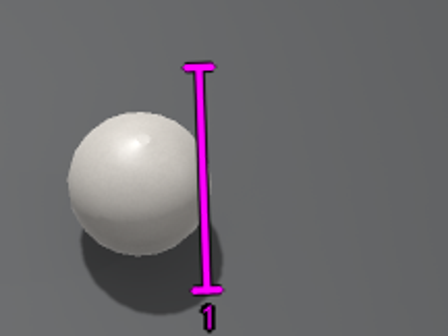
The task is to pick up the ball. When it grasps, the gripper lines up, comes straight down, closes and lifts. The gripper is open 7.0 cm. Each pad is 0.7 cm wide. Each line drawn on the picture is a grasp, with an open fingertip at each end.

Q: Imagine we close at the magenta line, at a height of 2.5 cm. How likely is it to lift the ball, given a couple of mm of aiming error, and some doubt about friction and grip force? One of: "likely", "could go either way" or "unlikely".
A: unlikely
